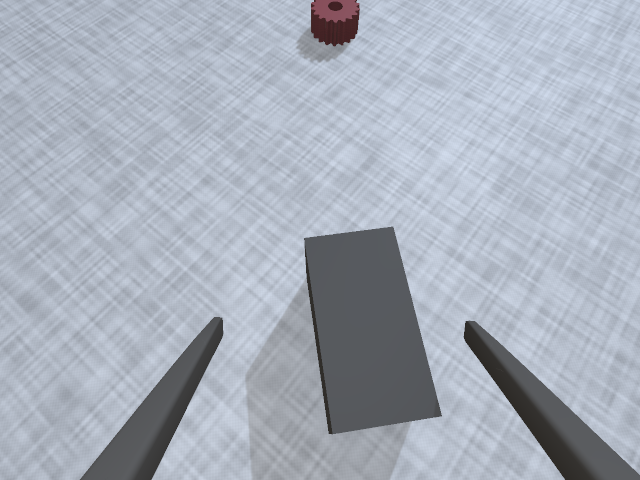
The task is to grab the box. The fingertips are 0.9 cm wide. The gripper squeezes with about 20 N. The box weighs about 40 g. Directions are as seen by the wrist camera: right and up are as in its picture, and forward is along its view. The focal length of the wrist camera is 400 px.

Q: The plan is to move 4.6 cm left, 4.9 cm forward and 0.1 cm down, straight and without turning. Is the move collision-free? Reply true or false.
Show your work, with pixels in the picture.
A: Path of the gripper's tip: (343, 327) to (245, 308)
Height above the table: 6.0 cm to 1.5 cm
After 2.1 cm, a finger hits the box at (421, 340).
Answer: false

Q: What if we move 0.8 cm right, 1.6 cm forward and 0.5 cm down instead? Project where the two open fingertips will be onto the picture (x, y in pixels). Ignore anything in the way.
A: (252, 328) and (470, 331)

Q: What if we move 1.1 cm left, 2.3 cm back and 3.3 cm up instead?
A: (169, 237) and (455, 241)

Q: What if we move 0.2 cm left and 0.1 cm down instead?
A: (216, 329) and (458, 332)

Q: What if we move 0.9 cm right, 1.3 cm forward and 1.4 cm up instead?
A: (253, 283) and (476, 287)

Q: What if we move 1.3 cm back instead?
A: (213, 334) and (478, 337)

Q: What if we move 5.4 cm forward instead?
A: (248, 303) and (426, 305)

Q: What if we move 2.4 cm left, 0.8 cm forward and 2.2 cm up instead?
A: (167, 266) and (396, 269)
